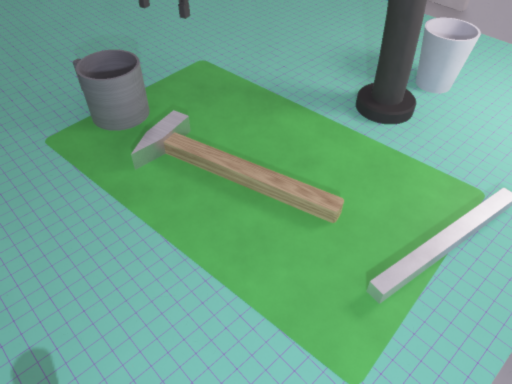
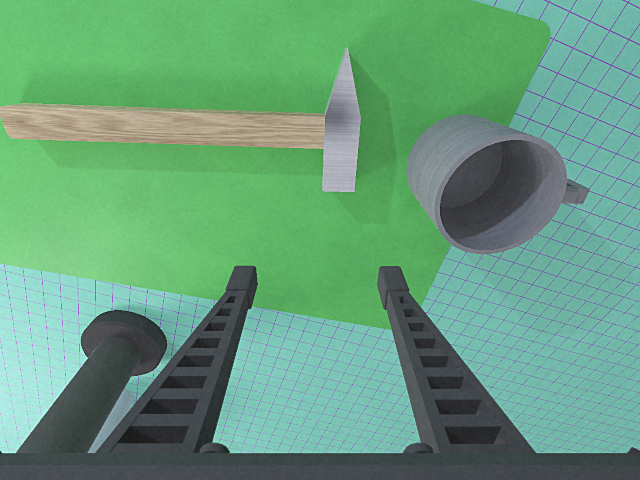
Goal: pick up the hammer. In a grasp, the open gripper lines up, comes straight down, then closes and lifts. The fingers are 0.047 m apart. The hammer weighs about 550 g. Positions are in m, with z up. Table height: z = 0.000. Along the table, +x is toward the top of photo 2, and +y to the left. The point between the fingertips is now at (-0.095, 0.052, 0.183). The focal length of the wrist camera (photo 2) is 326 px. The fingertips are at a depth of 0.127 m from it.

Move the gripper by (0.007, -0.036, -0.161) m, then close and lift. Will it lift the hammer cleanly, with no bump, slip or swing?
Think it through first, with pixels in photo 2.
Open fingertips: (333, 153) and (391, 153)
Their height above the table: 0.022 m
Way in: a finger hits the hammer at (331, 149).
Answer: No.

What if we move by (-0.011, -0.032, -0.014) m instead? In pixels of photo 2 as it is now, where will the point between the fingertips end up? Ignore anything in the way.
(389, 277)

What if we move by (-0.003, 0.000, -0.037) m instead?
(317, 236)

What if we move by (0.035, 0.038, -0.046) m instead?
(234, 155)

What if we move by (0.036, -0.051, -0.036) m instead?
(434, 159)

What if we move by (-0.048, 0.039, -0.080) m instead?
(260, 265)

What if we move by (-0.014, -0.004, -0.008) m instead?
(328, 290)

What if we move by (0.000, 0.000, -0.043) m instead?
(317, 226)

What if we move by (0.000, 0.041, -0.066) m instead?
(245, 208)
